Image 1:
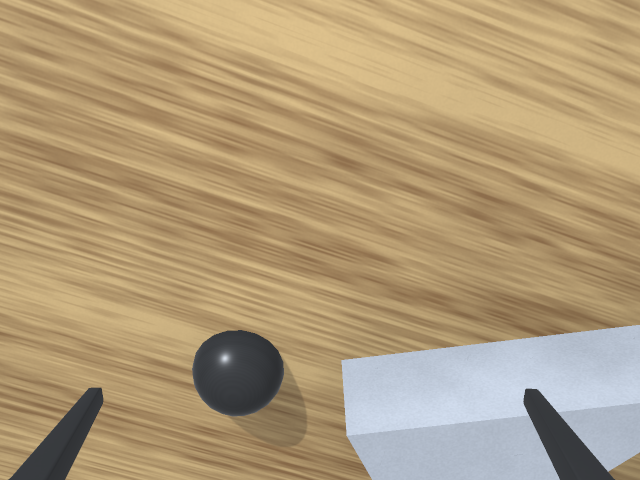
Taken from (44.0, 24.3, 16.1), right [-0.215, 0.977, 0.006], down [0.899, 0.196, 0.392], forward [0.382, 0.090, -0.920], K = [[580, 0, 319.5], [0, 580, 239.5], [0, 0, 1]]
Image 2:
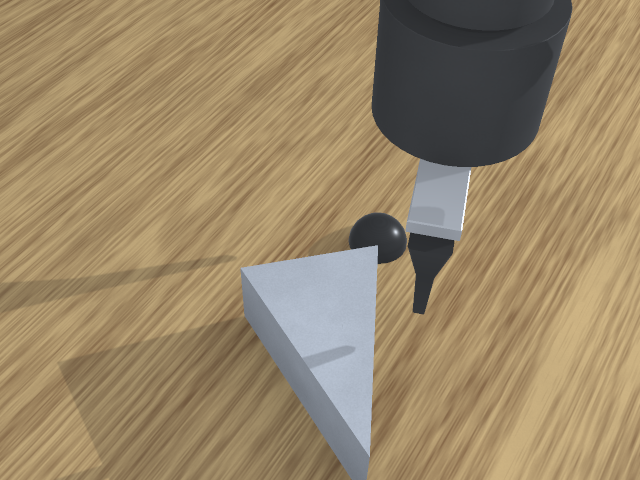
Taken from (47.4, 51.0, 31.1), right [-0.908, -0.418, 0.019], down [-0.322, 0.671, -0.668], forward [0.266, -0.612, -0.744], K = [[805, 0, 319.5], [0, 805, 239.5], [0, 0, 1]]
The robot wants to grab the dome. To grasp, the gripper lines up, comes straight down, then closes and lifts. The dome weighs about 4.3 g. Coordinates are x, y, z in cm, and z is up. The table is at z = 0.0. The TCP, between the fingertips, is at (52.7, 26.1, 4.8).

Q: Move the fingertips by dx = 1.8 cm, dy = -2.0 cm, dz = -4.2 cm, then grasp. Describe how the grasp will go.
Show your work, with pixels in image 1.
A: Open fingertips: (79, 344) and (400, 345)
Their height above the table: 0.6 cm
Way in: clear.
The fingers overlap it by 0.4 cm from their tips.
They only catch its edge, so the first finger pushes it aside.
Answer: A finger catches its edge, and pushes it aside.
